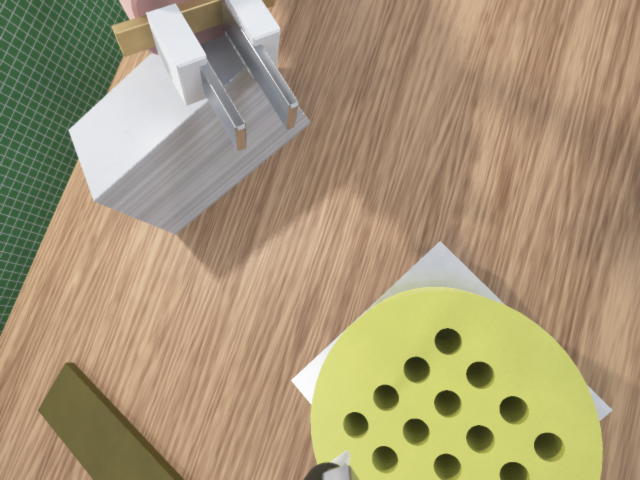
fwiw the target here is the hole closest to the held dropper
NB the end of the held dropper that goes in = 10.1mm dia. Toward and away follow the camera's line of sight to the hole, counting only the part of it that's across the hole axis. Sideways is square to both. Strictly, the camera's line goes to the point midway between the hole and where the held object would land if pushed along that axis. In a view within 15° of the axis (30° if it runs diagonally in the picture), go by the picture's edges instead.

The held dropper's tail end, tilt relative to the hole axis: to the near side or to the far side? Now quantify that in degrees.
near side, 10 degrees

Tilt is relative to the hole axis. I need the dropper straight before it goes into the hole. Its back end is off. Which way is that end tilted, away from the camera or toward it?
Toward the camera.

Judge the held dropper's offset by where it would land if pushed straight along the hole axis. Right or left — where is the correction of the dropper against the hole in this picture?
Left

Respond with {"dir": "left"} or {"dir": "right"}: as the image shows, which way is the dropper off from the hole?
{"dir": "right"}
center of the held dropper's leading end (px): x=346, y=453
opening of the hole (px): x=355, y=425
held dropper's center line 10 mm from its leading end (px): x=343, y=460
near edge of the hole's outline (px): x=360, y=413
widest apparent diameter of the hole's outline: 27 px
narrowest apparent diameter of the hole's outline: 25 px
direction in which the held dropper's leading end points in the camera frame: [0.18, 0.26, 0.95]
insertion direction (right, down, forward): [0.23, 0.09, 0.97]
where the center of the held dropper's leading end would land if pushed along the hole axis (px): x=357, y=425
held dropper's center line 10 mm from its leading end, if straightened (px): x=342, y=465
